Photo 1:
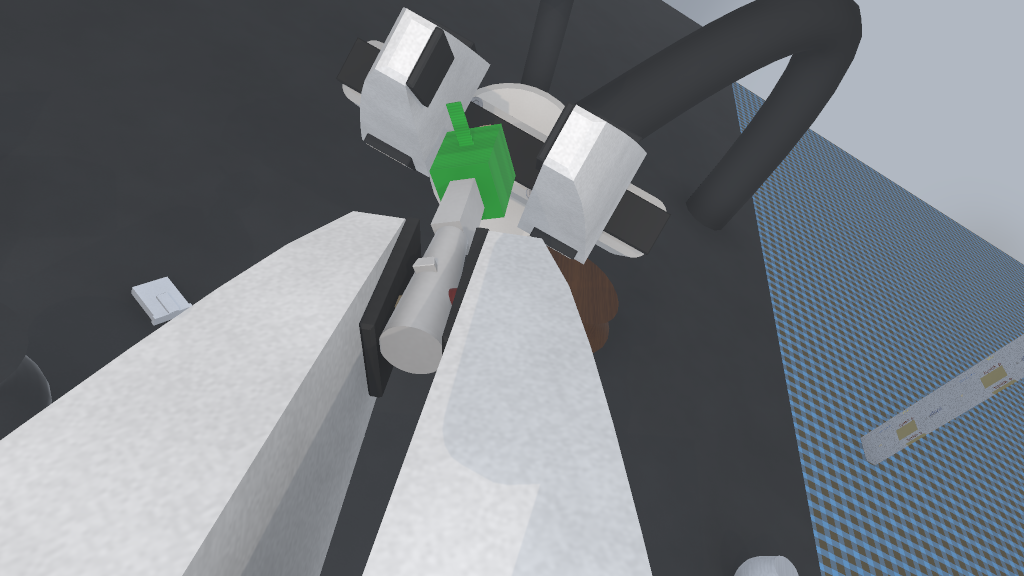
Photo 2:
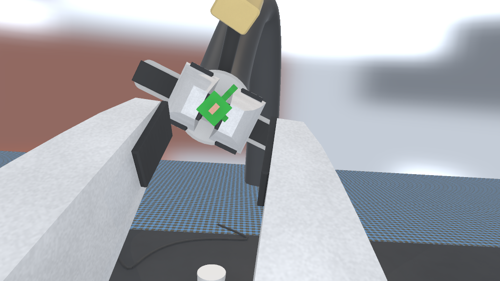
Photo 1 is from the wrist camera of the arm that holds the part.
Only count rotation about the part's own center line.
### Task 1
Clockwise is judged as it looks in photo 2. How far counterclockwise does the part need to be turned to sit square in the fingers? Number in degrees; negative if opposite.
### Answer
18
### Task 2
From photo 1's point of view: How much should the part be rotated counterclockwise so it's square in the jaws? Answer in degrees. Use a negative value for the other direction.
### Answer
-18
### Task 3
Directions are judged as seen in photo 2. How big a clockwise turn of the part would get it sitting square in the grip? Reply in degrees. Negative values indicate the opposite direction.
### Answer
-18
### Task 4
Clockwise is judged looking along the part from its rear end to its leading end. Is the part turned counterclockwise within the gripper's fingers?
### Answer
yes
